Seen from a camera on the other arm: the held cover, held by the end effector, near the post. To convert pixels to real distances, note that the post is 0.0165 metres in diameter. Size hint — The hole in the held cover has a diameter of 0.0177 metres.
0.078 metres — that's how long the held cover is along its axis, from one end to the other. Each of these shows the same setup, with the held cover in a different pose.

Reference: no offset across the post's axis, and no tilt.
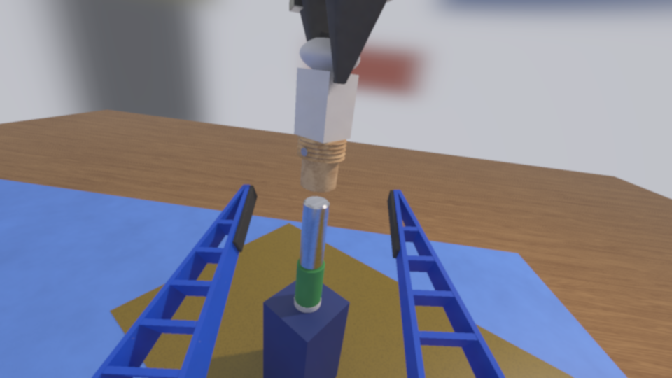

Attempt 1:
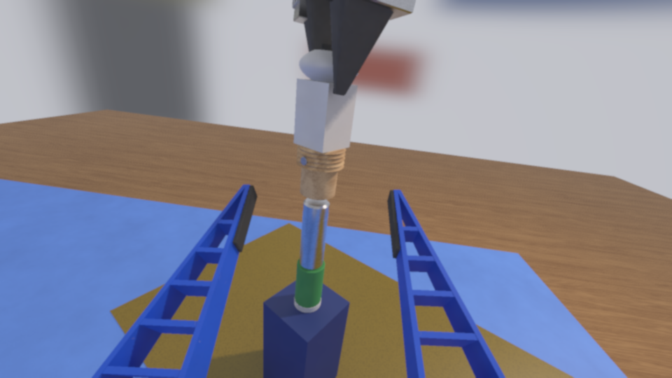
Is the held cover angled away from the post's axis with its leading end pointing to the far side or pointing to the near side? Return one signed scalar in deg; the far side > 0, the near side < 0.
0
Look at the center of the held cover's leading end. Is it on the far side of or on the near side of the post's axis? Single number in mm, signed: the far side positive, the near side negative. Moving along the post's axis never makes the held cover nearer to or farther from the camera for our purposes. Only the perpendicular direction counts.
-0.2
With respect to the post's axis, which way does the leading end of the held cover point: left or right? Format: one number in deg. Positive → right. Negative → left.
0
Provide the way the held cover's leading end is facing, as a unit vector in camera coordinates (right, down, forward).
[-0.11, 0.91, 0.40]
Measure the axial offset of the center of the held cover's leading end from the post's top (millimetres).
6.1 mm

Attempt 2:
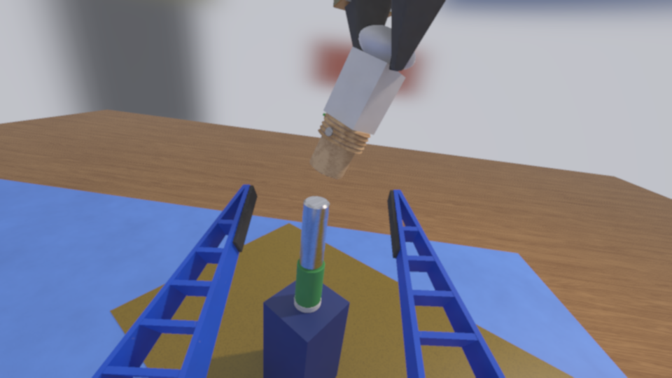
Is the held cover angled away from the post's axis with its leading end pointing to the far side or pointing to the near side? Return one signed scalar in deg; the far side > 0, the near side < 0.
1
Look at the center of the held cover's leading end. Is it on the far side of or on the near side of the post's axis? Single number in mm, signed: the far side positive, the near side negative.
-0.1
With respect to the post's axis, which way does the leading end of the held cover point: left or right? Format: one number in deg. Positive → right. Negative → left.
-20
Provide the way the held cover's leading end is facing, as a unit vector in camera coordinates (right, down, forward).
[-0.44, 0.82, 0.37]
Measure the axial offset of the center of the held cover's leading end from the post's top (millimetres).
21.9 mm

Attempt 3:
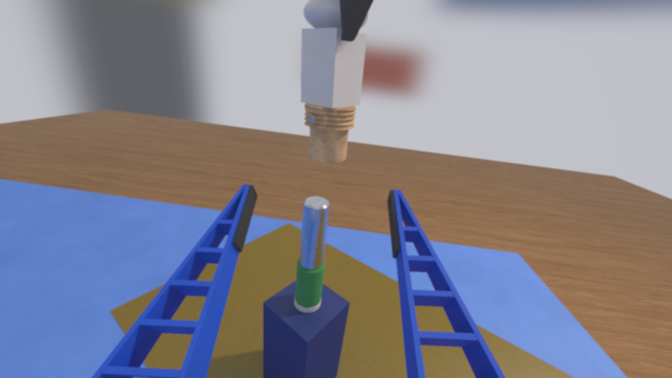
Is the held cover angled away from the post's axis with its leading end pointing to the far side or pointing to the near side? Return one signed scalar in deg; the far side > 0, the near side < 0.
1
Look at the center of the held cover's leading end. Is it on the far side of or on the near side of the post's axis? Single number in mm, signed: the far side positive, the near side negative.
0.7
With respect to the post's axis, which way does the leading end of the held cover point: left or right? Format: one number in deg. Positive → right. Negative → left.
2
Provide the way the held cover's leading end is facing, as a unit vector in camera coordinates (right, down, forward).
[-0.07, 0.91, 0.42]
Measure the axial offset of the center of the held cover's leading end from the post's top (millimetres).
29.1 mm

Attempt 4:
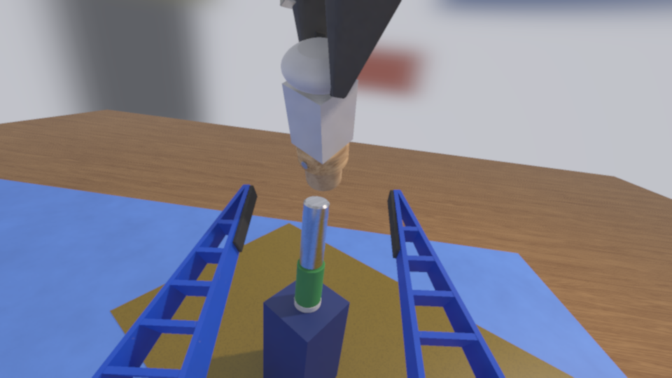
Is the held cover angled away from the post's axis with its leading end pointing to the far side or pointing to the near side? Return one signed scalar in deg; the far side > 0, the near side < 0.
30
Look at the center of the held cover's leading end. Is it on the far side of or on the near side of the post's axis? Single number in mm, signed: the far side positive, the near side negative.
2.2
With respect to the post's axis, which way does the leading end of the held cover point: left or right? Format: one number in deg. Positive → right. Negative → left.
5
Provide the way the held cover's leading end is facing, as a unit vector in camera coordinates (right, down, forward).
[-0.02, 0.59, 0.81]
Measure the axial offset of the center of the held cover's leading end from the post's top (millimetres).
15.6 mm

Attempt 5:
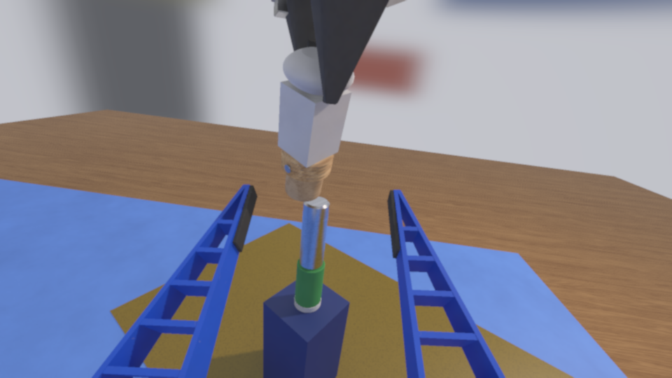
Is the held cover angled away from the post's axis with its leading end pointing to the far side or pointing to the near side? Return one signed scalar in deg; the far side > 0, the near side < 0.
20
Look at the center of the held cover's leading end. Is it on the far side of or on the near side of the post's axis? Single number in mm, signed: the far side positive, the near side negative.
-0.9
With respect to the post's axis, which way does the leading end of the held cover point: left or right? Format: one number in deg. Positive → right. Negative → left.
-3
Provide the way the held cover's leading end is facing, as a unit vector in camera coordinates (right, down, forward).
[-0.18, 0.71, 0.68]
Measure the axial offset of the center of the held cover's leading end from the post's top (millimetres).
7.9 mm

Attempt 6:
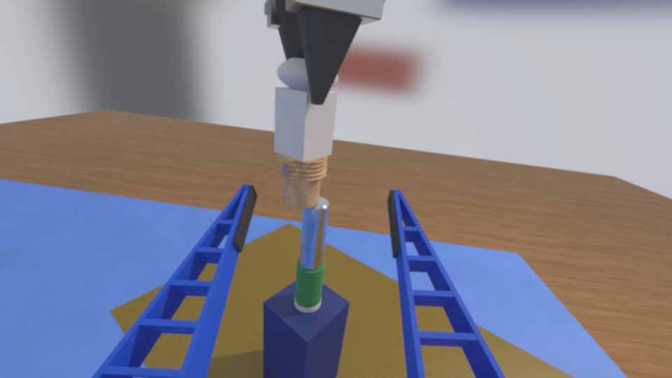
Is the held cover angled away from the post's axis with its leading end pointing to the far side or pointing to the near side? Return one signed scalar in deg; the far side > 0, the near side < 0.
0
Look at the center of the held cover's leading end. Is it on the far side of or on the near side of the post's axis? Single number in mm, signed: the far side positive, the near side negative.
-3.2
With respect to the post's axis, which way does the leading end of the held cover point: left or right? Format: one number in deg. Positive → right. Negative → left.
0
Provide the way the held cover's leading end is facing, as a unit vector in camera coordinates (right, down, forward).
[-0.10, 0.91, 0.40]
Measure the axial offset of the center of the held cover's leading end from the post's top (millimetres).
1.2 mm

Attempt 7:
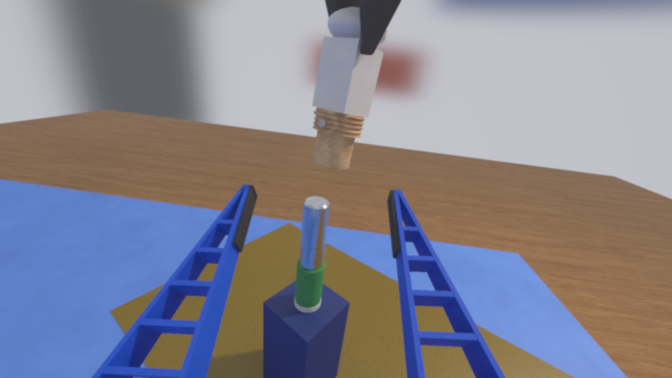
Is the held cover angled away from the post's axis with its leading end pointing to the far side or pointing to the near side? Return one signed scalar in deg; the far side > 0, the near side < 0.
-5
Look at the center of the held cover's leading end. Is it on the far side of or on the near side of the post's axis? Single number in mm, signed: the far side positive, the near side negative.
-1.2
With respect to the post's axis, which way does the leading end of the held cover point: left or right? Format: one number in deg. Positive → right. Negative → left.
-5
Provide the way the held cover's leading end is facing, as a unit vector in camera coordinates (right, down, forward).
[-0.20, 0.93, 0.31]
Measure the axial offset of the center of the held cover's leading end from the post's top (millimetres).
25.6 mm
